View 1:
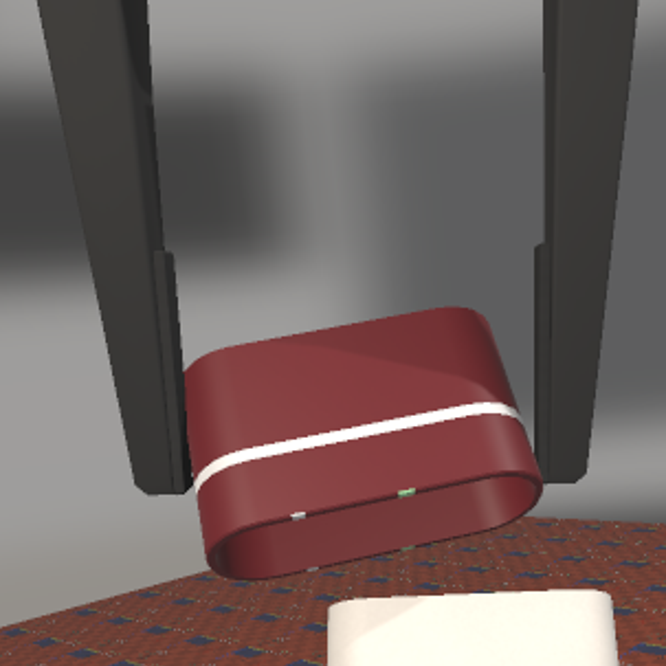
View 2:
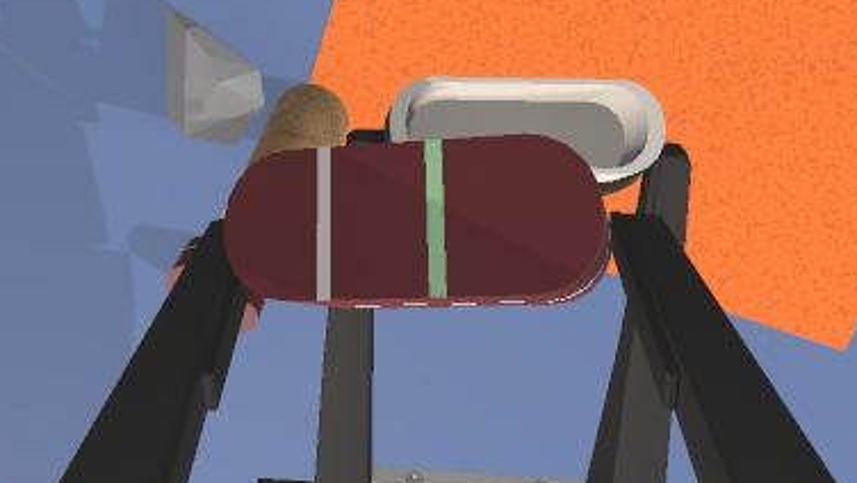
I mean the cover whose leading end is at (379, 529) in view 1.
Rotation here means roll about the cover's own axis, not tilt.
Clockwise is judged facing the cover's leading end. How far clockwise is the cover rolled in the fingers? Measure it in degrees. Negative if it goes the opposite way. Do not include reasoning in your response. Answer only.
0
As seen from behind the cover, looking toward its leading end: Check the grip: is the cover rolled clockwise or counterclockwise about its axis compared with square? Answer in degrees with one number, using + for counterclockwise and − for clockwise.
0
